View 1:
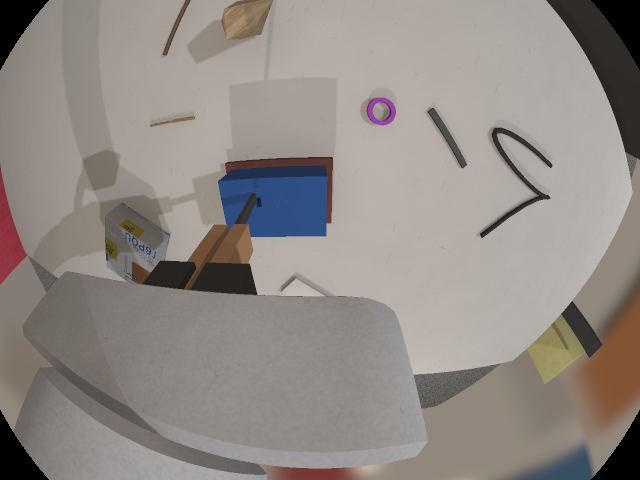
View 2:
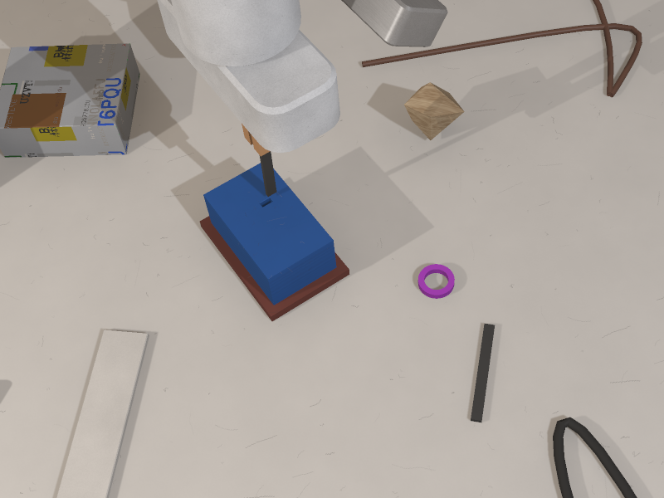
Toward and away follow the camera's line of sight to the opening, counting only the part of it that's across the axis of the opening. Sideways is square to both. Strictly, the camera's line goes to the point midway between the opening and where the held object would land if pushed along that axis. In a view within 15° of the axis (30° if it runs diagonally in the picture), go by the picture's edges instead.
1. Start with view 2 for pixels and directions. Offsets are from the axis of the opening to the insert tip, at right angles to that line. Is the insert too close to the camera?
No.

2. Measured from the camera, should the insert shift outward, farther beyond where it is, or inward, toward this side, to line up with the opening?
Inward

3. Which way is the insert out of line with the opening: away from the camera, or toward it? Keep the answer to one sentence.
It is out of line away from the camera.

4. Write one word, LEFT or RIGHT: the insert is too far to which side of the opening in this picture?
RIGHT

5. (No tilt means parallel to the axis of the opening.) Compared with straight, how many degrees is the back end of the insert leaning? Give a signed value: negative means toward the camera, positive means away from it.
-2°

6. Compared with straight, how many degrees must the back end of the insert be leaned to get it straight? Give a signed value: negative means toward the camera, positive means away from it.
+2°

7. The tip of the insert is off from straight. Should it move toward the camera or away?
toward
